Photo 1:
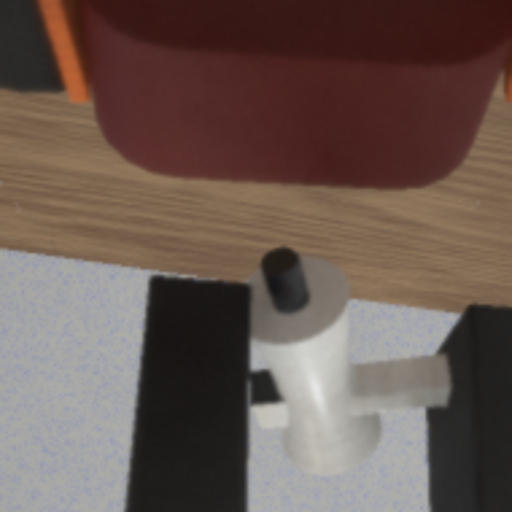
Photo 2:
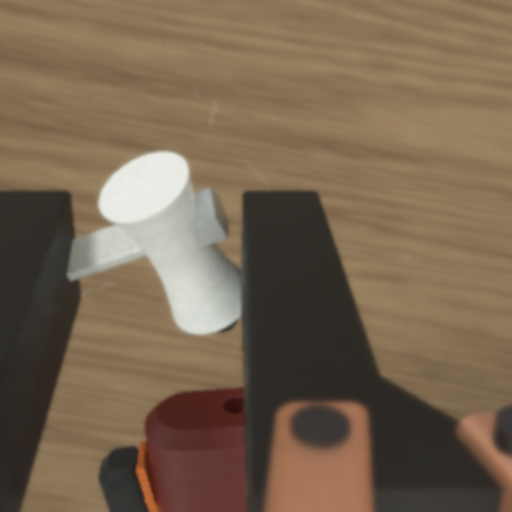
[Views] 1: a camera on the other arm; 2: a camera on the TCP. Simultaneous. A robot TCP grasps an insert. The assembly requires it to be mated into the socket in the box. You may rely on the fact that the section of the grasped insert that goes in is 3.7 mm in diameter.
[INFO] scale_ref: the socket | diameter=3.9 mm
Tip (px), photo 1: (279, 260)
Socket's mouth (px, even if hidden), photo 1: (293, 120)
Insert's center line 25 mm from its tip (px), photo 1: (329, 426)
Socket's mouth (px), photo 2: (236, 404)
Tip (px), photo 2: (226, 322)
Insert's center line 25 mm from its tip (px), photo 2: (147, 193)
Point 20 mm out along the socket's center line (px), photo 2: (224, 288)
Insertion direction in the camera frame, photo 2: [0.09, 0.87, 0.49]
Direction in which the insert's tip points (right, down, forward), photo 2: [0.36, 0.64, 0.68]
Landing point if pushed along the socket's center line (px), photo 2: (235, 417)
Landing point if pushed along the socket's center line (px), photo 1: (294, 152)

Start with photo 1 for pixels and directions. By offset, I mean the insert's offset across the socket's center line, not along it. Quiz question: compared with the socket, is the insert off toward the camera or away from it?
Toward it

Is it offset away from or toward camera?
Toward

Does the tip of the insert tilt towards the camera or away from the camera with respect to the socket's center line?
Away

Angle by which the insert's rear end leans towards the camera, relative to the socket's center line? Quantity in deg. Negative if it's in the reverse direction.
+15

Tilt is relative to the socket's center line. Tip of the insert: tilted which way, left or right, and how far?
18° to the left

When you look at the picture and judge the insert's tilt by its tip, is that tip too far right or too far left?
The tip is too far left.

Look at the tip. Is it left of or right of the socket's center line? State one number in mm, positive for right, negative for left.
+0.4

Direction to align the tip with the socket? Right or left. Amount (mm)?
Left, 0.4 mm
